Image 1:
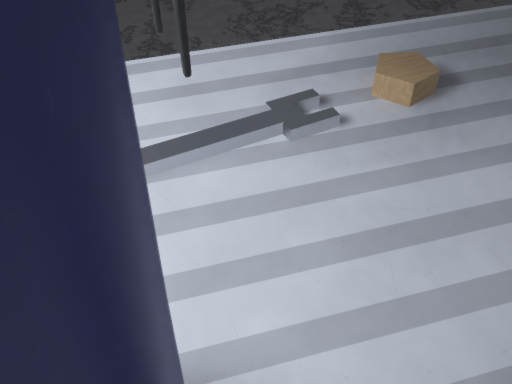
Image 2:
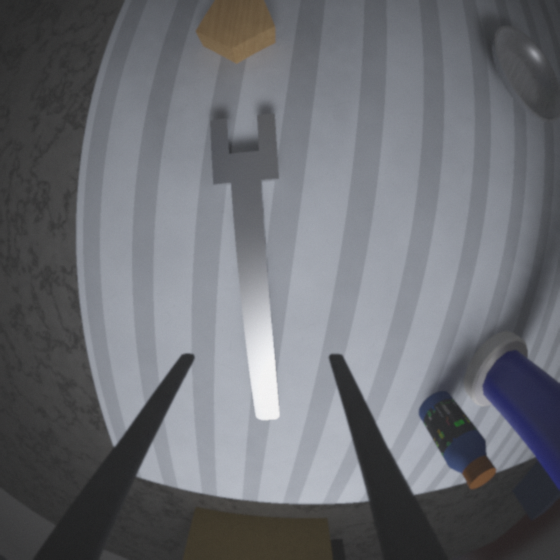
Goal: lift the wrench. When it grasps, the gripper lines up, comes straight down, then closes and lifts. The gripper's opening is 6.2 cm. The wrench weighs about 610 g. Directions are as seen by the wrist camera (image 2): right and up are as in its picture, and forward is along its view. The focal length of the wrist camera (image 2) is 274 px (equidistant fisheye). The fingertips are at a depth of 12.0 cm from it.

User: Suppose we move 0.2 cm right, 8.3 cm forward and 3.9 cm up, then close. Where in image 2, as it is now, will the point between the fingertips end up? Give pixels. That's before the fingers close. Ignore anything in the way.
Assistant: (271, 275)

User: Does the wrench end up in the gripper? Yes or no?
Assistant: Yes
